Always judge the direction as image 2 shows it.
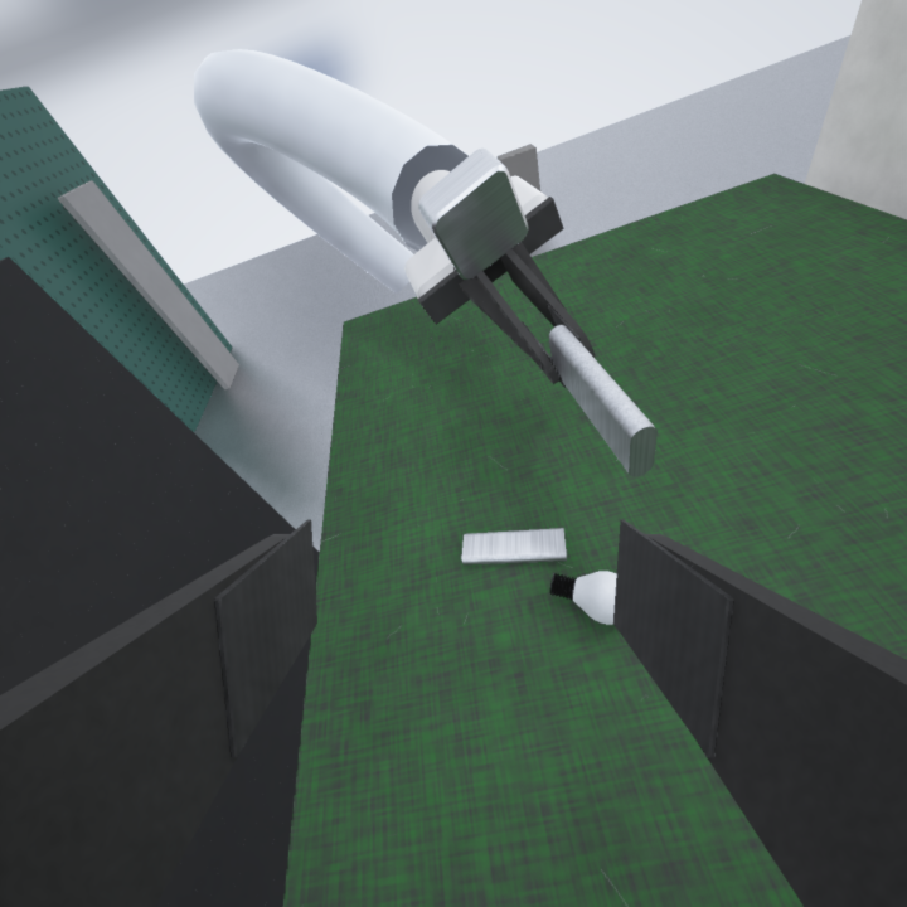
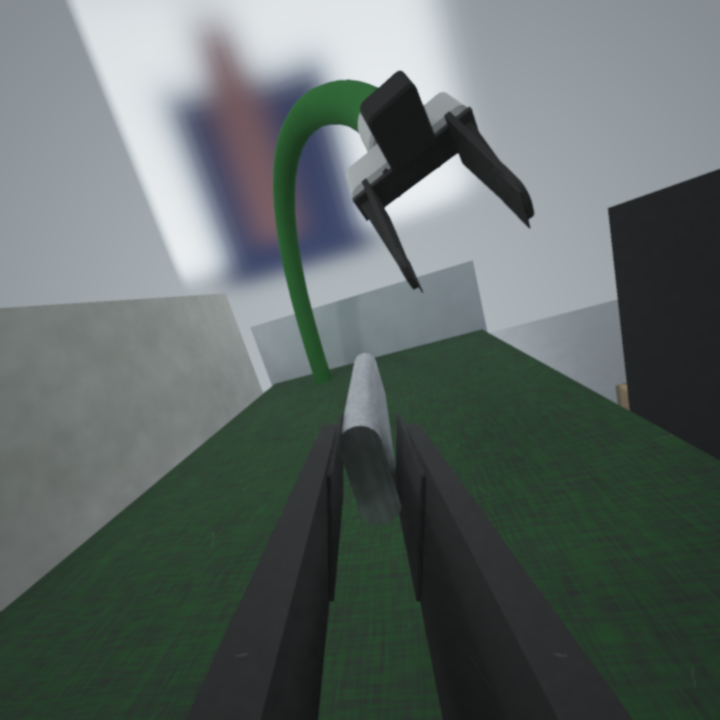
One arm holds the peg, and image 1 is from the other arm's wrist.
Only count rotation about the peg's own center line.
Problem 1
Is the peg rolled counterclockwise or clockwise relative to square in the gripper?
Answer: Counterclockwise
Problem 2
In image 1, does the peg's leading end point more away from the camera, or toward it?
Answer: Toward
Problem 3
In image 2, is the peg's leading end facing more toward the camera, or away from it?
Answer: Away
